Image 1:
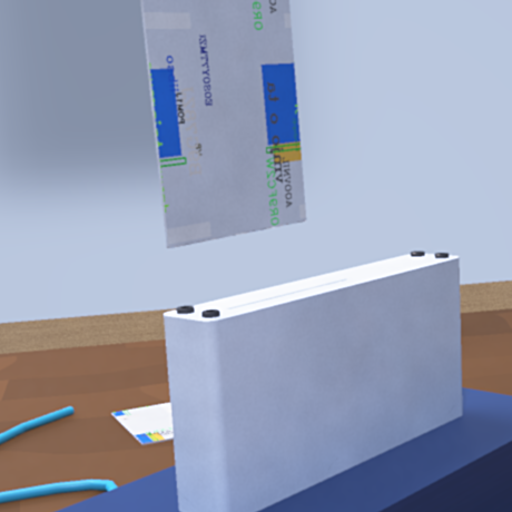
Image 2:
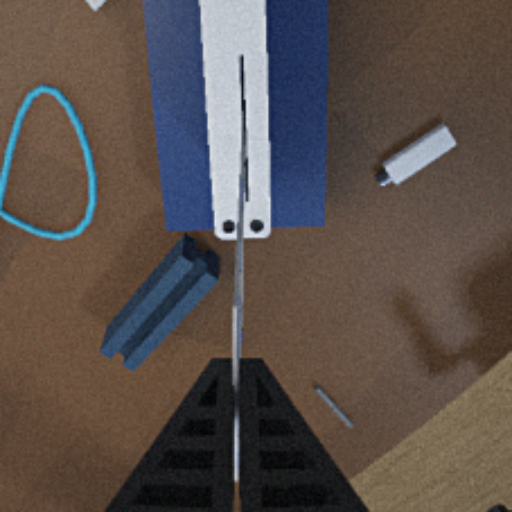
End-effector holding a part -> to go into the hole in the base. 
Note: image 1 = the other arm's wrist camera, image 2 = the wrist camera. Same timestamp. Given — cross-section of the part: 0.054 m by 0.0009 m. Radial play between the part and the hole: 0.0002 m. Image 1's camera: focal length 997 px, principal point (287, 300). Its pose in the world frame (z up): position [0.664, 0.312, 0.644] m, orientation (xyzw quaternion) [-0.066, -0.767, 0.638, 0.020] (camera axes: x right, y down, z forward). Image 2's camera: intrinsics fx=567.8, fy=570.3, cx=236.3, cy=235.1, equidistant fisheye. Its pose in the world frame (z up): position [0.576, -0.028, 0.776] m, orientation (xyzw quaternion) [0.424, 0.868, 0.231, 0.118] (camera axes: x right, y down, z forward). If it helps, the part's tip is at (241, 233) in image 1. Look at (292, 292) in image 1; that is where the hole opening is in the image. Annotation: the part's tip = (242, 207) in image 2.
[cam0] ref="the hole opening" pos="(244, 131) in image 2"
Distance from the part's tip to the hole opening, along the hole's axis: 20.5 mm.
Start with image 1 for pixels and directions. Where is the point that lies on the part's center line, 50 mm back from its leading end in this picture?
(224, 56)
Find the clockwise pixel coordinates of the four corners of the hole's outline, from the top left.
(229, 308), (344, 279), (348, 279), (232, 308)
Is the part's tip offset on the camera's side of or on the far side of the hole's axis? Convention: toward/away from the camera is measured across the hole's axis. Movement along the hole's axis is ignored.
camera's side
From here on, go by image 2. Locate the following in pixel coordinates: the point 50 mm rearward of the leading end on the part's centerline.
(239, 301)
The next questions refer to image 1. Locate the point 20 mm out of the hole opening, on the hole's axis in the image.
(288, 227)
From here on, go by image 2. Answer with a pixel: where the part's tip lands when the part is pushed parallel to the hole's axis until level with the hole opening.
(242, 181)
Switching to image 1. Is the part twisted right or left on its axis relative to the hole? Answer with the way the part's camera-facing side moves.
left
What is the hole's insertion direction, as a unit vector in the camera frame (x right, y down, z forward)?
[0.05, 0.98, 0.19]
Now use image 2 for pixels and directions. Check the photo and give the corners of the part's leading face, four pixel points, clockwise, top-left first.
(241, 134), (244, 134), (243, 271), (241, 271)
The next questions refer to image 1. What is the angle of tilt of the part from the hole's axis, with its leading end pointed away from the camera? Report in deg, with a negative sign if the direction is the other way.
0
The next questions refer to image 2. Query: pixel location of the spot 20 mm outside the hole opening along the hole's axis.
(244, 153)
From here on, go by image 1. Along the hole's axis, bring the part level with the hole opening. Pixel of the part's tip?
(245, 303)
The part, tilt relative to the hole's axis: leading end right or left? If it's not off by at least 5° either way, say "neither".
neither
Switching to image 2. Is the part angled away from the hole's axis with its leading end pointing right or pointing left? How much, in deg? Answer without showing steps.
right, 1°
